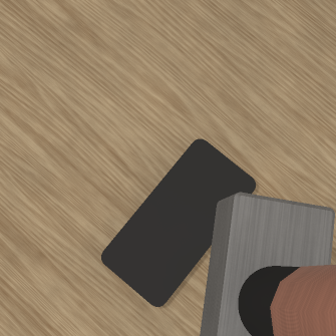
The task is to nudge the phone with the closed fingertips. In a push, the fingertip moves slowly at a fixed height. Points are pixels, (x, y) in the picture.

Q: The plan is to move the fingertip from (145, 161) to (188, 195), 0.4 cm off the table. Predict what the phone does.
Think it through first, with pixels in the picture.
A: In the picture, it goes mostly right.
The center of mass is at (178, 220).
The push's line passes above the center of mass.
Pushing right, above the center of mass, turns it clockwise.
Answer: It slides, and turns clockwise by about 20° (seen from above).
